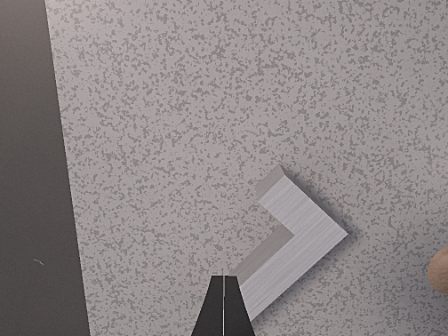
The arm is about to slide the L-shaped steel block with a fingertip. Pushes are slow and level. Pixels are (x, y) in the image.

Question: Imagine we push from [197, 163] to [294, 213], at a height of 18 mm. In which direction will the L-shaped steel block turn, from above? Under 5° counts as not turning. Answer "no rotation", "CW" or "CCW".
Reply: CW
